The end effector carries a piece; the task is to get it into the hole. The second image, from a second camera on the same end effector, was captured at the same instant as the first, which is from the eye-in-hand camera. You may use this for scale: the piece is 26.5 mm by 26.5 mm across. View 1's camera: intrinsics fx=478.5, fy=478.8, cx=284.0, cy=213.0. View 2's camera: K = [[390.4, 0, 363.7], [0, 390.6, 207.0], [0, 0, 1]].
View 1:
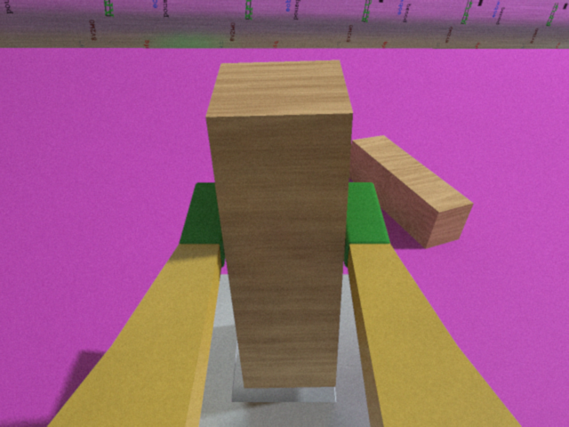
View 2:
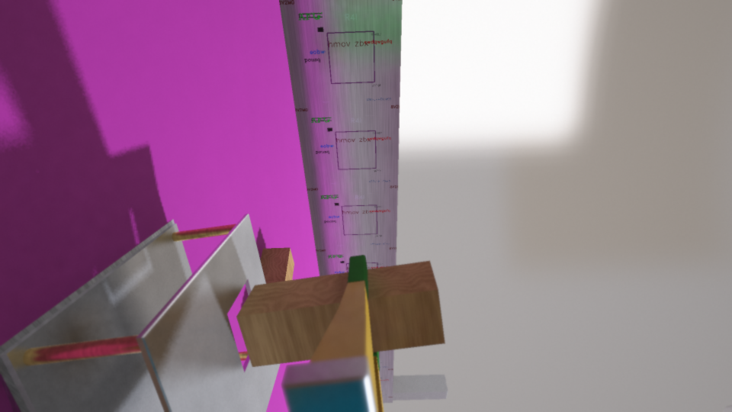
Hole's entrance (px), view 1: [283, 358]
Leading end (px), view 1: [289, 349]
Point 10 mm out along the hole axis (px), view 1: [283, 336]
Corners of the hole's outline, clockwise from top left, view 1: [239, 320], [328, 320], [336, 401], [231, 401]
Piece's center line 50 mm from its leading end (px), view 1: [284, 224]
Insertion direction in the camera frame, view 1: [0.00, 0.81, 0.59]
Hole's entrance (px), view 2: [246, 323]
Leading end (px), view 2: [253, 324]
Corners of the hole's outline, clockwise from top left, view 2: [247, 278], [261, 330], [244, 372], [227, 314]
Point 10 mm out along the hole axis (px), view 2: [267, 320]
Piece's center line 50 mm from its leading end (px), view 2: [358, 310]
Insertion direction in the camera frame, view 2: [-0.99, 0.13, 0.05]
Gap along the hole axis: 3 mm
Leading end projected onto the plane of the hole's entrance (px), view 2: [247, 324]
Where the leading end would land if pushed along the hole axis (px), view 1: [289, 354]

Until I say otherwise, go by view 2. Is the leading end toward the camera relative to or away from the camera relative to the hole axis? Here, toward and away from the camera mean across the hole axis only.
Away

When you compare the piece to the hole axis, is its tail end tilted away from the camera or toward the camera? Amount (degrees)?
Toward, 2 degrees

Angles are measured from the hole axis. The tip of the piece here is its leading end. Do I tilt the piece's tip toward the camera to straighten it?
Yes.

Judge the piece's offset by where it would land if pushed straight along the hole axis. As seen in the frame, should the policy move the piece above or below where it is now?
Above

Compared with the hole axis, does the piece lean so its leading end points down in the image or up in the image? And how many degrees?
0 degrees

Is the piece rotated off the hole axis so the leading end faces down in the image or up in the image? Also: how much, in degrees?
0 degrees

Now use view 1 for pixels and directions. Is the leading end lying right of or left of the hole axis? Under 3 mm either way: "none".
none

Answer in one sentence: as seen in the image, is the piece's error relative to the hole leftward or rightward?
Its error is rightward.

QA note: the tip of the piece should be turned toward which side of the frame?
Left
